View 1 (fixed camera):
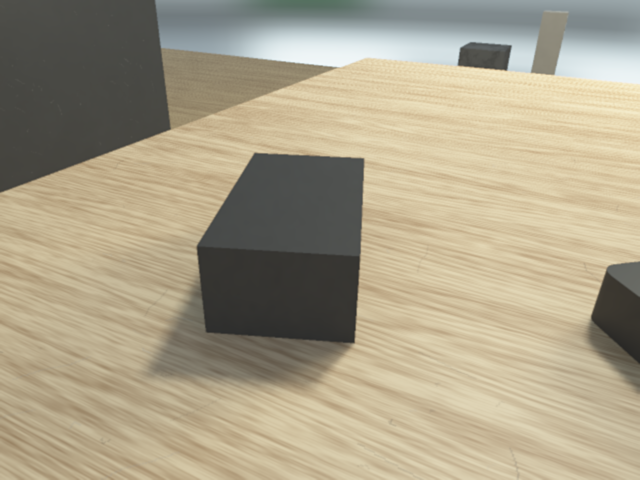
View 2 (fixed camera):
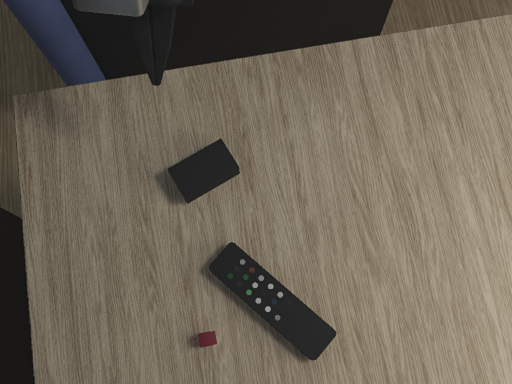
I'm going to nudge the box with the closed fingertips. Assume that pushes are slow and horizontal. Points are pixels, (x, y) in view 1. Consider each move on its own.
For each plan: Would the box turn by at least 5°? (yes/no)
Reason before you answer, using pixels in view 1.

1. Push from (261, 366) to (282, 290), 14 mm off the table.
Center of mass: (296, 232)
The line of the push goes through the center of mass.
That leaves almost no lever to turn it.
Answer: no

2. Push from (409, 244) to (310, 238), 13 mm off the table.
Center of mass: (296, 232)
The line of the push goes through the center of mass.
That leaves almost no lever to turn it.
Answer: no

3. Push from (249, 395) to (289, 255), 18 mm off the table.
Center of mass: (296, 232)
The line of the push goes through the center of mass.
That leaves almost no lever to turn it.
Answer: no

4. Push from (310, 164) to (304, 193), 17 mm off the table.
Center of mass: (296, 232)
The line of the push goes through the center of mass.
That leaves almost no lever to turn it.
Answer: no

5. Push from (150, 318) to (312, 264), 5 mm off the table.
Center of mass: (296, 232)
Looking along the push, its line passes 8 mm right of the center of mass.
Pushing on the right turns it counterclockwise.
Answer: yes

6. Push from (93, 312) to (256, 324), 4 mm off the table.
Center of mass: (296, 232)
Looking along the push, its line passes 41 mm right of the center of mass.
Pushing on the right turns it counterclockwise.
Answer: yes

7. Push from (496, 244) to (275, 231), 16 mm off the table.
Center of mass: (296, 232)
The line of the push goes through the center of mass.
That leaves almost no lever to turn it.
Answer: no
